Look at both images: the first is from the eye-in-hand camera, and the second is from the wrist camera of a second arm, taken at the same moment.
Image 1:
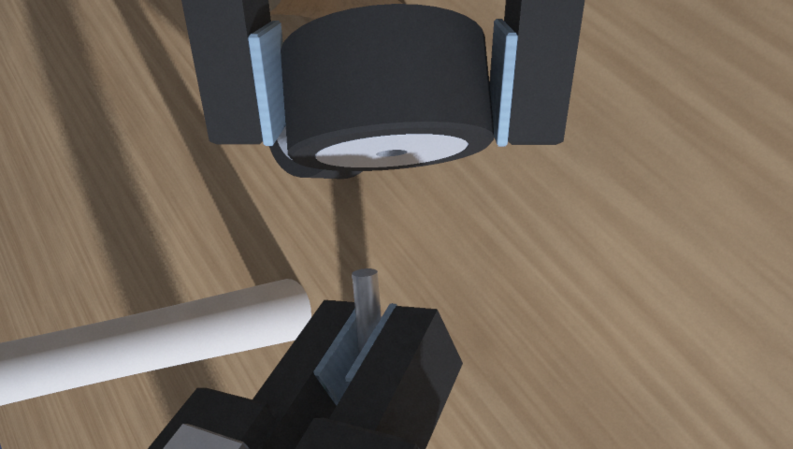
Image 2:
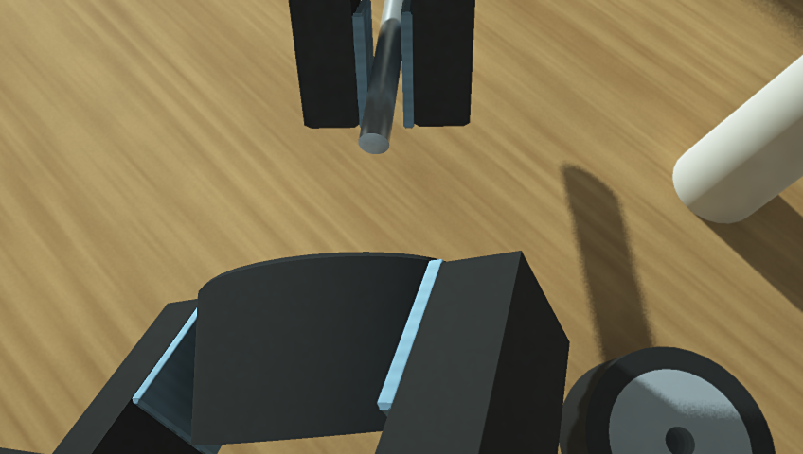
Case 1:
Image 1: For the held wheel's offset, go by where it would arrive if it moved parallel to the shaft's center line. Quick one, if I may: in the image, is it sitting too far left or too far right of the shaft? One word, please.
right
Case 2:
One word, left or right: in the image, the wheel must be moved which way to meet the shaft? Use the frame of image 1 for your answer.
left
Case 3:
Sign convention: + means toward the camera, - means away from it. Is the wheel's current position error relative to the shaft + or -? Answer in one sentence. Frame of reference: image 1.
The error is -.
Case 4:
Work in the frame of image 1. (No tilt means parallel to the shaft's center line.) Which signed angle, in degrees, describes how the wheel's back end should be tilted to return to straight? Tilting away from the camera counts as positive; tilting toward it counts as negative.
-17°
